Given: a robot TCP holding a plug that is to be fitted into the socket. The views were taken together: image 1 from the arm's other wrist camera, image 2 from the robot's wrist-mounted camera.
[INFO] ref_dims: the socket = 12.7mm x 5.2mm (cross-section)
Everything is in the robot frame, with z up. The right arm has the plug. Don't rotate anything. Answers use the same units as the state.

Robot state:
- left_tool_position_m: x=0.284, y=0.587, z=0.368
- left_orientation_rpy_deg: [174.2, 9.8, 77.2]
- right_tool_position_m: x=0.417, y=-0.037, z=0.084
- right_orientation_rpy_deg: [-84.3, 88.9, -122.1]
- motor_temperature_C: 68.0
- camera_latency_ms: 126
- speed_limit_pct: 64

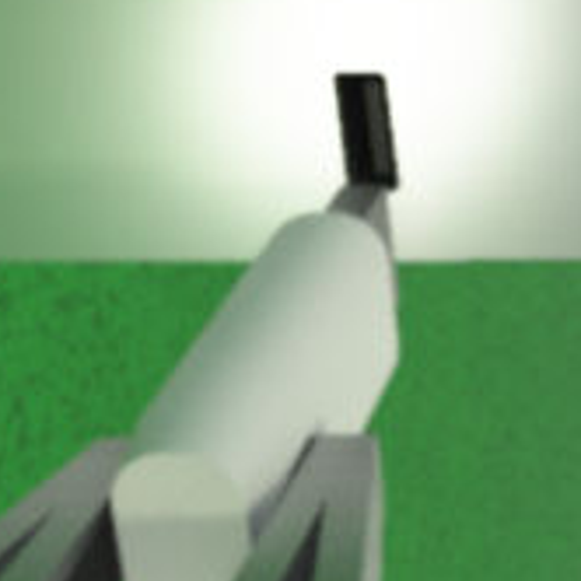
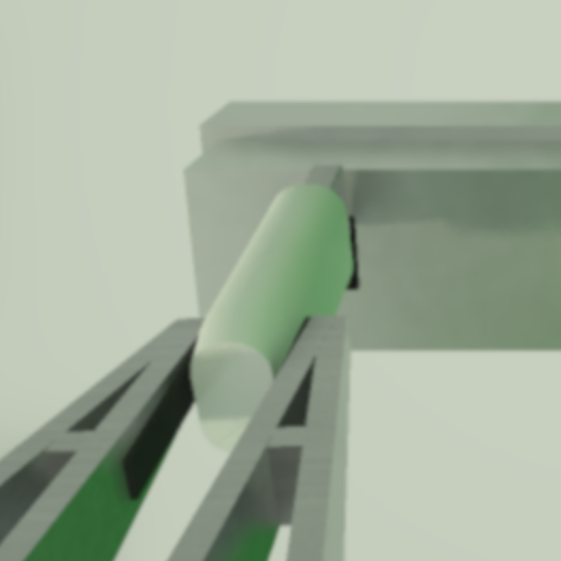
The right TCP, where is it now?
x=0.417, y=-0.037, z=0.084

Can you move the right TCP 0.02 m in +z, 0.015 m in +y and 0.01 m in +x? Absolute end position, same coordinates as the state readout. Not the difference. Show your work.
Now at x=0.417, y=-0.037, z=0.084
Move by x=0.010, y=0.015, z=0.020
x: 0.417 + 0.010 = 0.427
y: -0.037 + 0.015 = -0.022
z: 0.084 + 0.020 = 0.104
So: x=0.427, y=-0.022, z=0.104
